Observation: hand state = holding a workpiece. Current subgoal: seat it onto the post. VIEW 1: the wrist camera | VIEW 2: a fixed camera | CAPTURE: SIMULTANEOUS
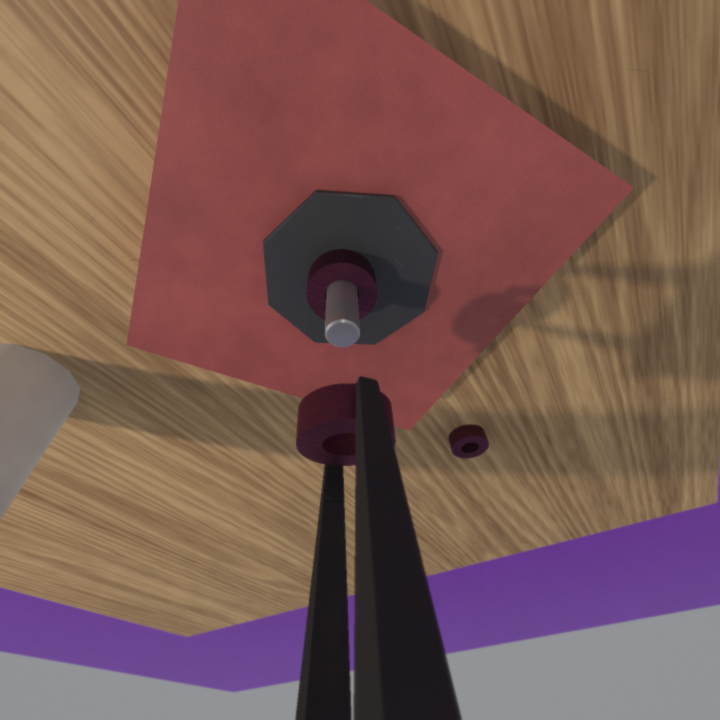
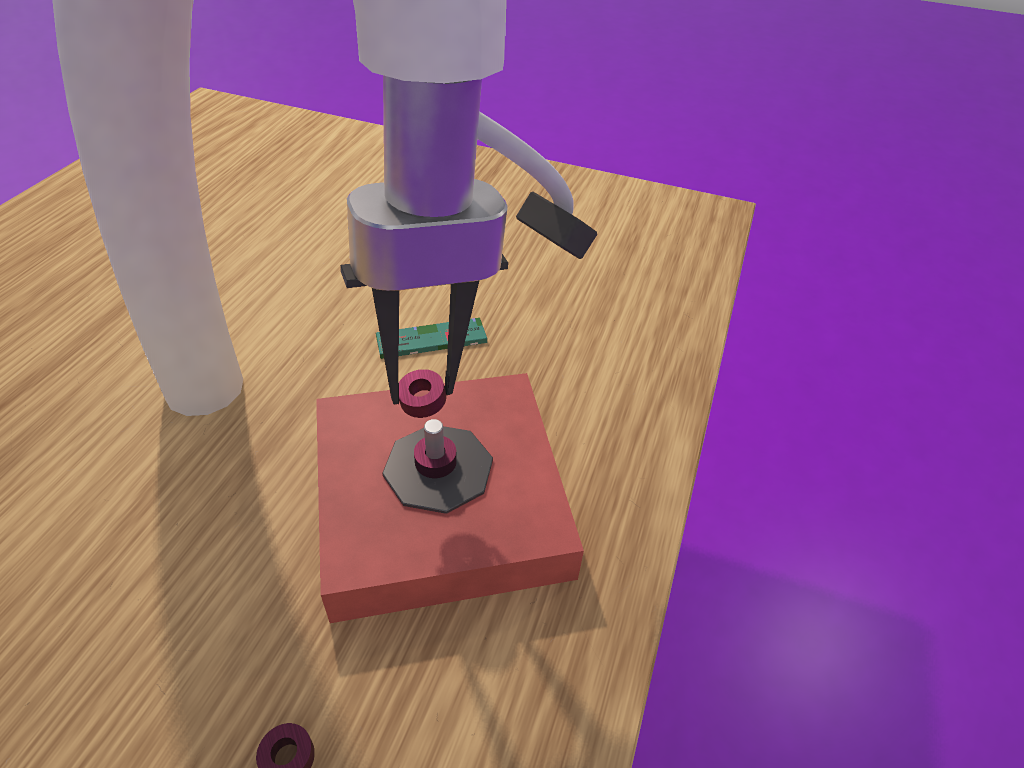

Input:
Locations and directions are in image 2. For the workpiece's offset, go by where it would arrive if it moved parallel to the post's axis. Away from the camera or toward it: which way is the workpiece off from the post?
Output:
toward
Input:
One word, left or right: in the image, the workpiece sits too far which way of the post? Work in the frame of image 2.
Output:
left
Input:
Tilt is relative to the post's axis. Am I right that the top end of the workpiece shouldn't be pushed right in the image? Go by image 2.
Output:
No
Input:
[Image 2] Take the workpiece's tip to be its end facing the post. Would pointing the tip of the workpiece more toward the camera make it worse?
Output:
No
